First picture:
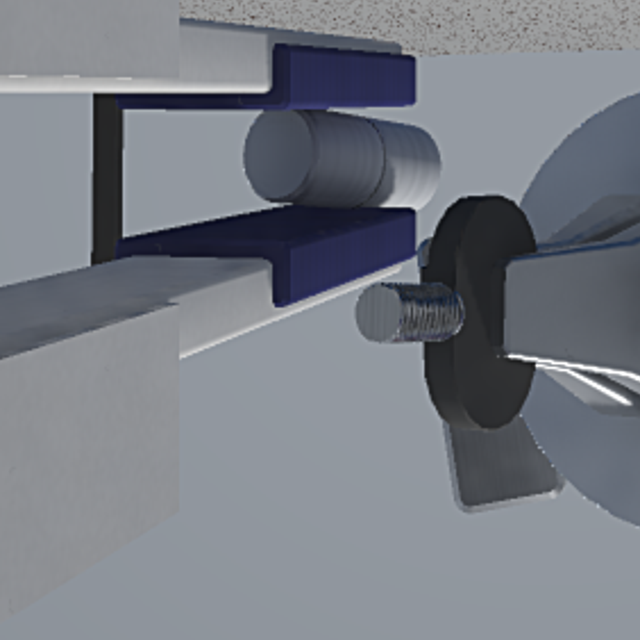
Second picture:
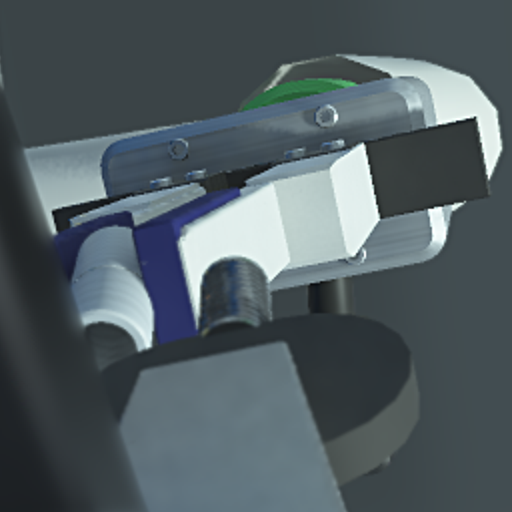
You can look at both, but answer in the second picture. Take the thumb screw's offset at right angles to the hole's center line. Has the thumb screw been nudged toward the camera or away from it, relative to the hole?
Toward it
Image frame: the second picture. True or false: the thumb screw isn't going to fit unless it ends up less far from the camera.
False
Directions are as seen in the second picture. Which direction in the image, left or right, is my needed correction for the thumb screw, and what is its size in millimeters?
Left, 14.6 mm
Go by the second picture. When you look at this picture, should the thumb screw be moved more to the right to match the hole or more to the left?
left
